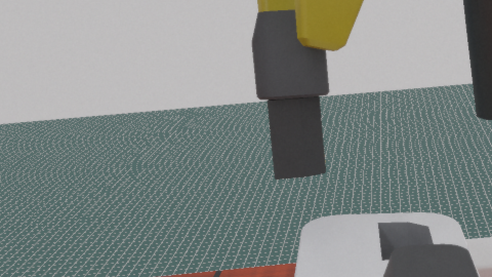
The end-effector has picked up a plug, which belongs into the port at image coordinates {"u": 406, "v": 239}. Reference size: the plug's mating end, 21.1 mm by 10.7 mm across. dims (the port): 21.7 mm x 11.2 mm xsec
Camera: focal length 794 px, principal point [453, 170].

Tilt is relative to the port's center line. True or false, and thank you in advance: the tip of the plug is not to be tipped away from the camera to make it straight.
False

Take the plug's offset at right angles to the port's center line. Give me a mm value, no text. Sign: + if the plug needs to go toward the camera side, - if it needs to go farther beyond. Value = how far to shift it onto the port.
13.2

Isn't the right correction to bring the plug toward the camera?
Yes

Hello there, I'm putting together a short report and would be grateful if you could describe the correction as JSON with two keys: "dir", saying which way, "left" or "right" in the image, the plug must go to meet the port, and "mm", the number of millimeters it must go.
{"dir": "right", "mm": 22.3}

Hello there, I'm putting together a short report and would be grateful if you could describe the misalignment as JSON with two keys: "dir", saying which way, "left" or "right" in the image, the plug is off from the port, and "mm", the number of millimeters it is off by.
{"dir": "left", "mm": 22.3}

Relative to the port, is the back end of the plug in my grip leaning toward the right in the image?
No

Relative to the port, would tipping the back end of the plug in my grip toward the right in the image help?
Yes

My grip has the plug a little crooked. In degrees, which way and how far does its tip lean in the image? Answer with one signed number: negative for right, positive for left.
-3°
